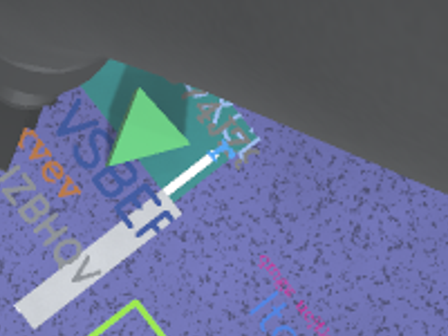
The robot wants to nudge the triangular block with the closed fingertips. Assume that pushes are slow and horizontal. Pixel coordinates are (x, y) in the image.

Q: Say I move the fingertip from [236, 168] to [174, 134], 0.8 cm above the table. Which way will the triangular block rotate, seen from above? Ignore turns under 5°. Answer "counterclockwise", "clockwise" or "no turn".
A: counterclockwise
